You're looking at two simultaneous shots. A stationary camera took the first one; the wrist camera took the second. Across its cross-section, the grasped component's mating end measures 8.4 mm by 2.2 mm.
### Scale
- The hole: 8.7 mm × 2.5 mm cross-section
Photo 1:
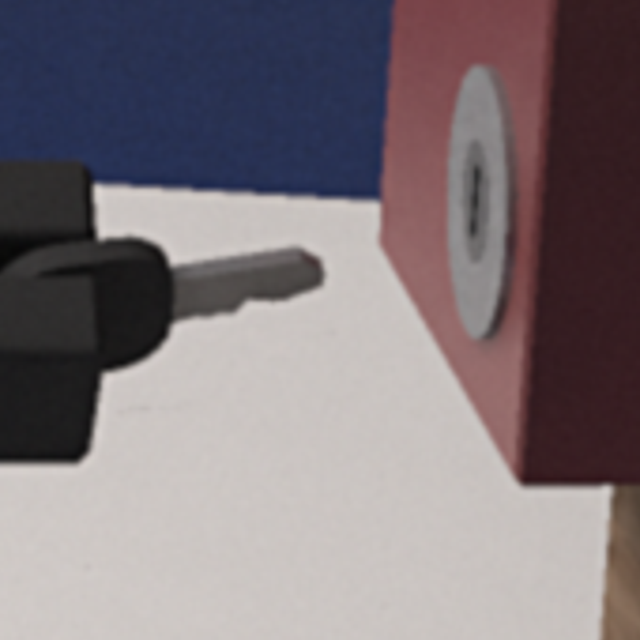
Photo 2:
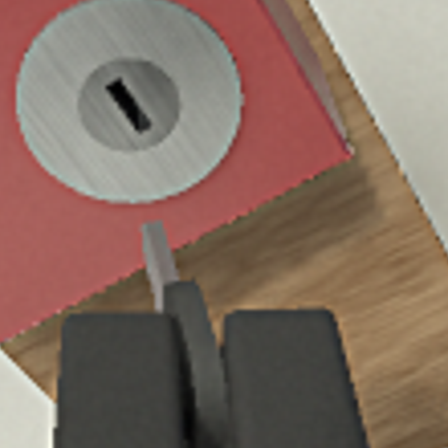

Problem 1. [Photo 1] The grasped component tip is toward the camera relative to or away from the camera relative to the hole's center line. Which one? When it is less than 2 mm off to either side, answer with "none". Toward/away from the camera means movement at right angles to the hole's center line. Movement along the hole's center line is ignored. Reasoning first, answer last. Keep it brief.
Photo 1: tip at (322,272), hole at (475,201)
Photo 2: tip at (149,233), hole at (129,106)
Let g be the gap along the axis, d the offset away from photo 1's camera, and s the offset downward in photo 1
s ≈ 8.3 mm
In photo 1 it looks 17.8 mm out along the axis: 0.98 g + 0.22 d = 17.8
In photo 2 it looks 2.6 mm across the axis (right is positive): -0.63 d + 0.78 s = 2.6
Solving: g = 16.8 mm, d = 6.1 mm
=> Away
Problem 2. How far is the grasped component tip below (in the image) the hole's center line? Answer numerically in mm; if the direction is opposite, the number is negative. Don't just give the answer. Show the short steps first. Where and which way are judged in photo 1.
Tip at (322,272), hole at (475,201)
Gap along the axis ≈ 16.9 mm
Pushed straight in, it lands at (464,273)
Its miss has a component of 71.9 px down in the image
Scale that way ≈ 8.68 px/mm
Offset = 71.9 / 8.68 = 8.3 mm
=> 8.3
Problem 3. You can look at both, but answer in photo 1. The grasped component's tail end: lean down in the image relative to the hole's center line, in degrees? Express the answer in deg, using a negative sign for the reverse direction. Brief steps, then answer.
Tip at (322,272)
20 mm back along its center line: (154,298)
If it were straight, that would be at (151,271)
The difference has a component of 27.2 px down in the image
At about 8.81 px/mm, that's 27.2 / 8.81 = 3.1 mm
Its tail end leans asin(3.1 / 20) = 9° that way, so its tip points up in the image
=> 9
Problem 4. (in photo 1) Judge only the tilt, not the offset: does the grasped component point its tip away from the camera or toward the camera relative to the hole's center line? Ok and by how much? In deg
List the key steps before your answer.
If it were straight, the grasped component would be seen about 80° from end-on
It's seen about 77° from end-on
Its tail end leans 80 - 77 = 3° toward the camera, so its tip points away from the camera
=> Away, 3°
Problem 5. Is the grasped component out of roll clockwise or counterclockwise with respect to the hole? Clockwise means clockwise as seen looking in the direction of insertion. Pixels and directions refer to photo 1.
Clockwise
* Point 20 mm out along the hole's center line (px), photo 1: (305,199)
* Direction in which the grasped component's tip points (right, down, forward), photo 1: [0.96, -0.11, 0.26]
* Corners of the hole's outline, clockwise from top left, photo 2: (104,86), (119,77), (153,125), (138,134)
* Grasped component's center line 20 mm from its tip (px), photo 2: (177,334)
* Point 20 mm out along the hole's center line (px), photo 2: (129,180)
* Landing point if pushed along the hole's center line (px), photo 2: (147,168)
